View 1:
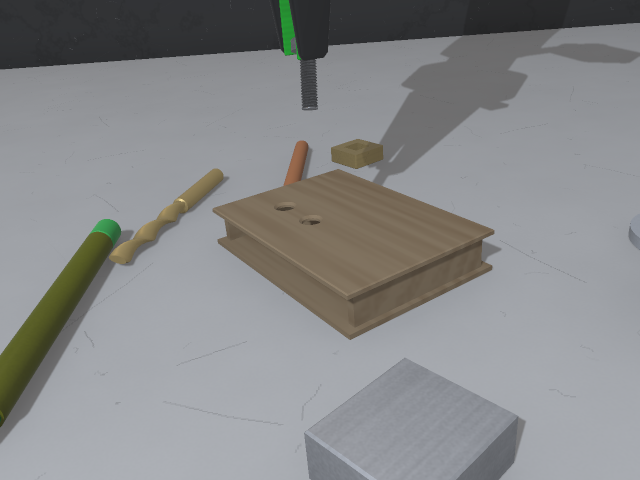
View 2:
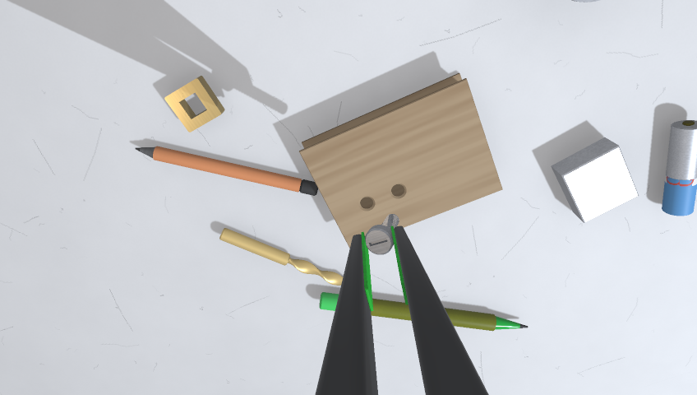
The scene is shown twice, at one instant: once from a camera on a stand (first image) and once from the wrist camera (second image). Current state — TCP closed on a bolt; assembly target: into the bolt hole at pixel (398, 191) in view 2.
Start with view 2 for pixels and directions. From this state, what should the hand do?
Swing the bolt's rear end 17° right and 10° away from the camera, pivoting on its tip. Shift the bolt 5.4 mm right and 5.4 mm away from the camera. Then guide it straight in.
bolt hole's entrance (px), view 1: (311, 219)
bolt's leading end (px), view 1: (310, 109)
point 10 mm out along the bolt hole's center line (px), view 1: (308, 194)
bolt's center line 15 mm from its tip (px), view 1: (308, 65)
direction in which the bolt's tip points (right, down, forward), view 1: [0.04, 0.99, 0.10]
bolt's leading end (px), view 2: (392, 219)
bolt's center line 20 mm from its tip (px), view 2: (380, 238)
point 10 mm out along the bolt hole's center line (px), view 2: (400, 199)
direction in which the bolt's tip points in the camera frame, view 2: [0.33, -0.32, 0.89]
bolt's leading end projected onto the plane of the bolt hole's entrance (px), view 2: (385, 184)
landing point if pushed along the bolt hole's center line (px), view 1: (318, 211)
